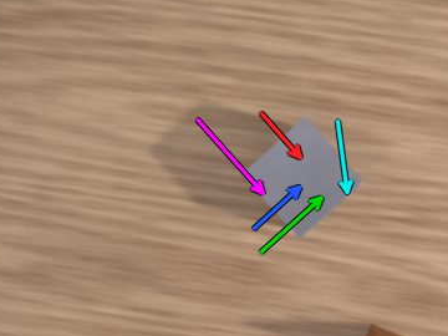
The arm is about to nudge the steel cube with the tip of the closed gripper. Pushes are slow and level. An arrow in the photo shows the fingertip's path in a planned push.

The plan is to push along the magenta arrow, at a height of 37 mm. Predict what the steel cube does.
It slides, and turns counterclockwise by about 30° (seen from above).
